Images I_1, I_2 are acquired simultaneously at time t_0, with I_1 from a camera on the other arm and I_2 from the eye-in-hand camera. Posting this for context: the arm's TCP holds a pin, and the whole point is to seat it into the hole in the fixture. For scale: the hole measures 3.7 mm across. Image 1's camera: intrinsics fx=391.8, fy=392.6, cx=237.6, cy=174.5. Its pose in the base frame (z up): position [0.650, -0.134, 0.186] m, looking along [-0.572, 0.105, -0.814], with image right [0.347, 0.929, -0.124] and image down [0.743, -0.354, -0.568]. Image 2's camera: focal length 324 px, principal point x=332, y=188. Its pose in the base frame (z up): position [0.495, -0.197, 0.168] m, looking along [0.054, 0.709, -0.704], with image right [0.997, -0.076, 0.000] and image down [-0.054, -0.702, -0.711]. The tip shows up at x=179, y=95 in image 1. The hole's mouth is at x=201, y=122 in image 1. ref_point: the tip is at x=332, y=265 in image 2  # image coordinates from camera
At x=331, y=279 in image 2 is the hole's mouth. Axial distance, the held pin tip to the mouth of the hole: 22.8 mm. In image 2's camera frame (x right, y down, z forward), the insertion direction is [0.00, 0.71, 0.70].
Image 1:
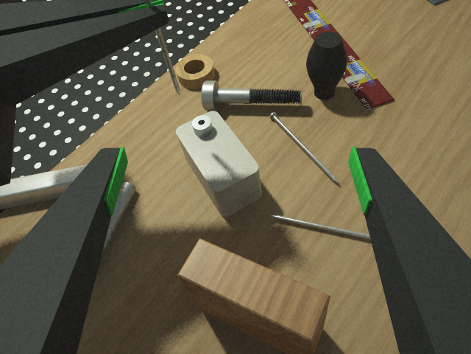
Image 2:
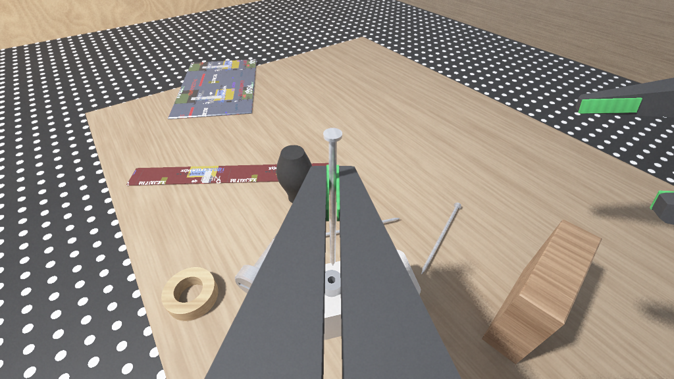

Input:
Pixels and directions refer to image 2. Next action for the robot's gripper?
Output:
Move the pin 0.1 cm left and 0.7 cm to the far side. Then guide it straight in.
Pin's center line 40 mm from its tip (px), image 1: x=155, y=24
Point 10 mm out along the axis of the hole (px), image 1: x=197, y=109
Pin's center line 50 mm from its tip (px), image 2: x=332, y=172
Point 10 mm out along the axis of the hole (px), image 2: x=331, y=268
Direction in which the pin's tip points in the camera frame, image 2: [0.00, 0.71, 0.70]
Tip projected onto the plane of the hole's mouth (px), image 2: x=332, y=292
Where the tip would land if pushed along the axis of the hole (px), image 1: x=190, y=126

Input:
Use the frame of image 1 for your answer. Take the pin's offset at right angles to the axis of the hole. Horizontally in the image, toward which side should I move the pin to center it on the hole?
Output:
The right.

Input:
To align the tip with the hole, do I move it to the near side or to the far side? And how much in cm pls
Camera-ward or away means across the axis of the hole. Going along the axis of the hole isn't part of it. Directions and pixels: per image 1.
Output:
Far side, 0.1 cm

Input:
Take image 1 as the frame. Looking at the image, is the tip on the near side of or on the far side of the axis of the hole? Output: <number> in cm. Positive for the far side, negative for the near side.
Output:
-0.1
